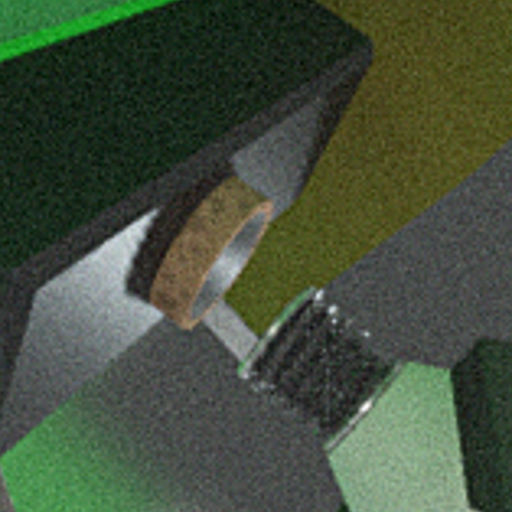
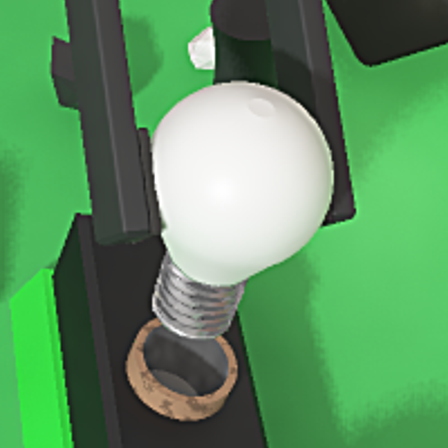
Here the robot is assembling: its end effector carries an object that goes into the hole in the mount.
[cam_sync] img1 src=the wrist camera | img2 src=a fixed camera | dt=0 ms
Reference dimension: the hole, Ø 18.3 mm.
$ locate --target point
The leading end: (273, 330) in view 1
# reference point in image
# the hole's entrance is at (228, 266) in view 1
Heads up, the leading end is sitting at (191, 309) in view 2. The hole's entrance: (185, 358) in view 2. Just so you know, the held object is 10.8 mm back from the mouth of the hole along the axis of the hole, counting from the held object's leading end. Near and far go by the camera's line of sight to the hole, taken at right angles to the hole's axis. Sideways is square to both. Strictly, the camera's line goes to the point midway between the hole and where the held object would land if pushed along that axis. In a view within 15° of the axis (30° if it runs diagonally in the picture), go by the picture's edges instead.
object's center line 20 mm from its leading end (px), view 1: (383, 422)
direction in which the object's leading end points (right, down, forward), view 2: [-0.17, 0.74, 0.65]
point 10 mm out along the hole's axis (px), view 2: (200, 329)
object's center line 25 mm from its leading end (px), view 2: (221, 223)

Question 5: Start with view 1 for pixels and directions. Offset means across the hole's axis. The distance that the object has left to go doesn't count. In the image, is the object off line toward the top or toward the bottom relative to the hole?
Toward the bottom
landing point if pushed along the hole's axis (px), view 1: (211, 285)

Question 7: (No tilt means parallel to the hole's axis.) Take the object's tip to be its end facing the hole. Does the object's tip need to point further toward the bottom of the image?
Yes

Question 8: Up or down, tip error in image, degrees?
Up 5°
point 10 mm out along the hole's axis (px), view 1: (285, 306)

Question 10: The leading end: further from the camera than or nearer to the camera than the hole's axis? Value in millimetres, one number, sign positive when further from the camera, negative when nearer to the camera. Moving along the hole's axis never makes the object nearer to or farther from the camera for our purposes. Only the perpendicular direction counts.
-2.5

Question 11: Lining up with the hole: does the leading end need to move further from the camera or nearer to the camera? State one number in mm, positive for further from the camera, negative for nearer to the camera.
+2.5
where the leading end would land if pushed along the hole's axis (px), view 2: (176, 341)
